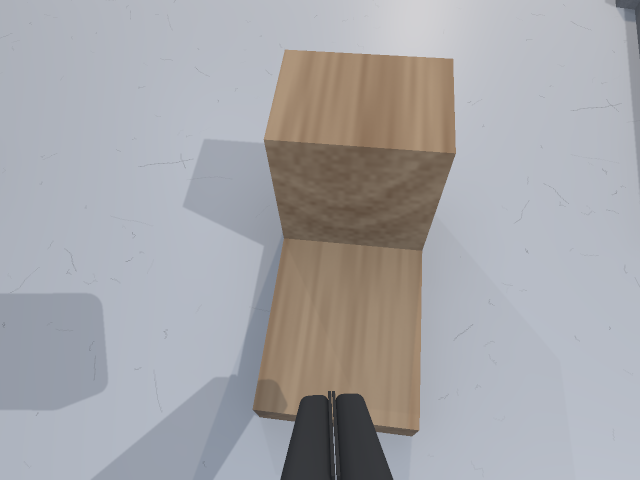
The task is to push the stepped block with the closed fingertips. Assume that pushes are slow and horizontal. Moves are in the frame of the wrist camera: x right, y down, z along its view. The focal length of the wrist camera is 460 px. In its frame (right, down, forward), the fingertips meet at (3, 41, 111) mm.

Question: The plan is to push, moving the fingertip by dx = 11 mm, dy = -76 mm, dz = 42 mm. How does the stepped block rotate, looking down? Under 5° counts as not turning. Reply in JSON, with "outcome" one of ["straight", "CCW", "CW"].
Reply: {"outcome": "straight"}
